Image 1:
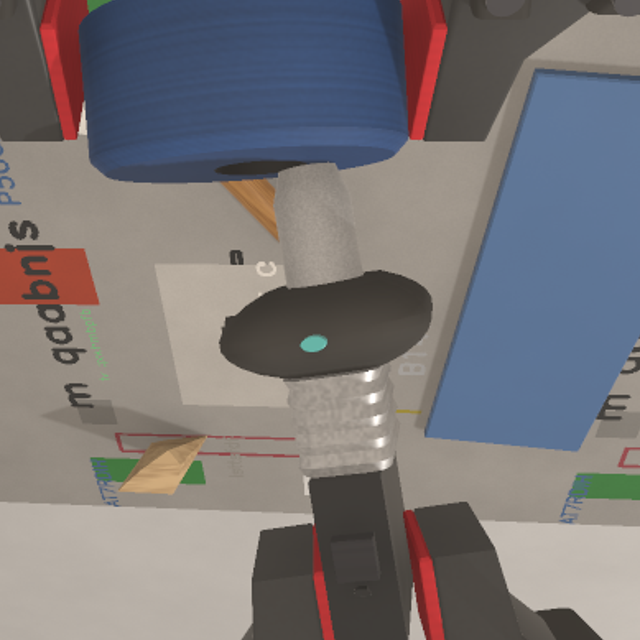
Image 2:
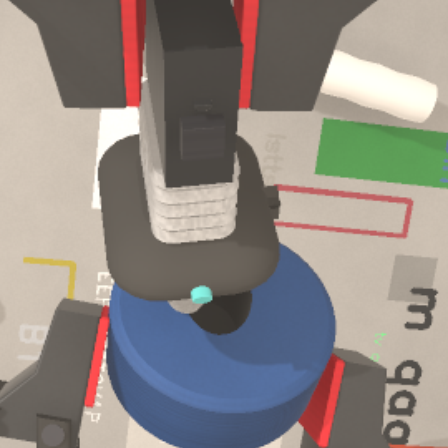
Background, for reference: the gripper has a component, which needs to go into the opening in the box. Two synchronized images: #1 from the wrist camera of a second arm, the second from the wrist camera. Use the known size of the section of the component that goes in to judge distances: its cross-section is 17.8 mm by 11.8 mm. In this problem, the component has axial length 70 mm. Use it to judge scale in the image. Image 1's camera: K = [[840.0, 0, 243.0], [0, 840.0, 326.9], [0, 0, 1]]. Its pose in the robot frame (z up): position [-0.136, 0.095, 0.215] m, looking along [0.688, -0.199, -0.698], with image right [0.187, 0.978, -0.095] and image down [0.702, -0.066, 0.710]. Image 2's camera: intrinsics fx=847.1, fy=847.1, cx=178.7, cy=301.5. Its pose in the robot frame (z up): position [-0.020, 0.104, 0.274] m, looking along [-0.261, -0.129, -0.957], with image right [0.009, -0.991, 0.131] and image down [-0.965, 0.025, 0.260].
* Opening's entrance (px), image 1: (260, 168)
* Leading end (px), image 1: (306, 168)
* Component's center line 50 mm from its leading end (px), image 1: (358, 484)
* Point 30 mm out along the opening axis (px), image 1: (274, 361)
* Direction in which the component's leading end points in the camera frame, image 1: [-0.17, -0.98, -0.08]
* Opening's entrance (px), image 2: (217, 293)
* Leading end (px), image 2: (184, 287)
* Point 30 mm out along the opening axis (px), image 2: (241, 195)
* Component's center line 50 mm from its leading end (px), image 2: (187, 97)
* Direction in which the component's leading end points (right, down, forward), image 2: [0.00, 0.58, 0.81]
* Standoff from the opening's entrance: 0.6 mm
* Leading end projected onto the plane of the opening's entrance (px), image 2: (184, 289)
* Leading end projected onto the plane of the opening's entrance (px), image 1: (306, 164)

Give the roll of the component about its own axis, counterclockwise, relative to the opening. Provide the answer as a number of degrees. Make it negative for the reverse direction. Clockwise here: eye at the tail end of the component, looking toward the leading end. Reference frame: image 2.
8

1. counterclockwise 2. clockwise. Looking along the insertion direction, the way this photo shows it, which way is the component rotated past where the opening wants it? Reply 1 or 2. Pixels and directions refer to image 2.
1

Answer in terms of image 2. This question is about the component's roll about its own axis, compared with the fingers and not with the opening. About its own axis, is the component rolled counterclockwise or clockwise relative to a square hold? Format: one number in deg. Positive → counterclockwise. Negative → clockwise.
8

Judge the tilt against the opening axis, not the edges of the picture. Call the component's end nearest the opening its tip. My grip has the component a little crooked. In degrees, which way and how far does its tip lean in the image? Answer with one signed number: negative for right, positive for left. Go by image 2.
-6°

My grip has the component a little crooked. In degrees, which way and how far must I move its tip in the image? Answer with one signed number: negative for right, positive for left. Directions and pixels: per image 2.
6°

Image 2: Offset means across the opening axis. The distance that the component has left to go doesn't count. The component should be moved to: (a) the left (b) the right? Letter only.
b

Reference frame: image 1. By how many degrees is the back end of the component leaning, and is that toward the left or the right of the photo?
6°, toward the right.

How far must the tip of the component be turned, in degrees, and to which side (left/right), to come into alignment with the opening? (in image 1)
6 degrees, right

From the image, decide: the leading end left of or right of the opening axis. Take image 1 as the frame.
Right

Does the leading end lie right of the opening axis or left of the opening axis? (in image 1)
Right
